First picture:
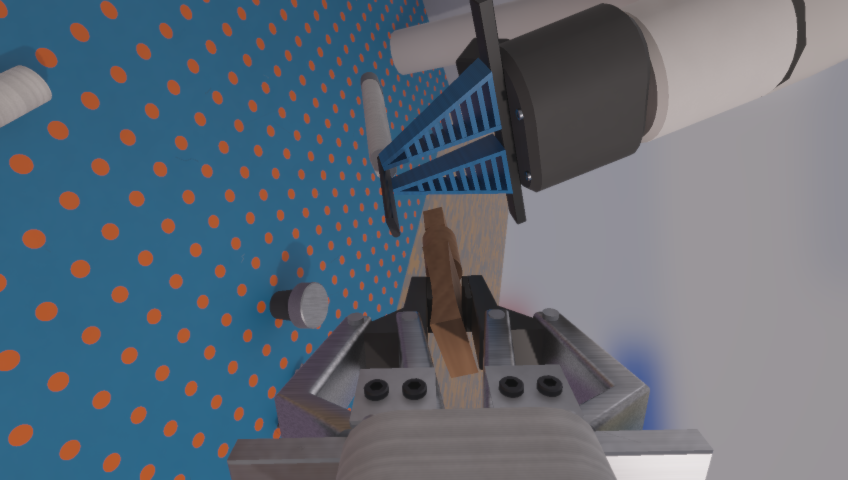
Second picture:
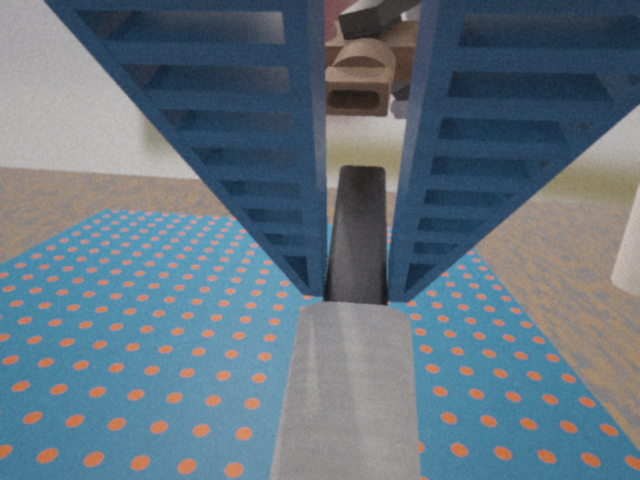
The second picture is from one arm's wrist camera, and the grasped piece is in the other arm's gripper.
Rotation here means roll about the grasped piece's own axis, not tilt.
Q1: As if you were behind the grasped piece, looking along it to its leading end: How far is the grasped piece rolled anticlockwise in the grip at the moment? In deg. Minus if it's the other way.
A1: 13
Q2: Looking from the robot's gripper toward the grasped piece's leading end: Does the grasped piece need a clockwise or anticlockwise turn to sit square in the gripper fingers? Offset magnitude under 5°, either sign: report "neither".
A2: Clockwise
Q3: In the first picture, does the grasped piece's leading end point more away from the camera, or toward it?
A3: Away
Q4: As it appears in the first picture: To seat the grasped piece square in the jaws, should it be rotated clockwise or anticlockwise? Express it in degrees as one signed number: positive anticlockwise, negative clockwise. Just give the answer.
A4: -13
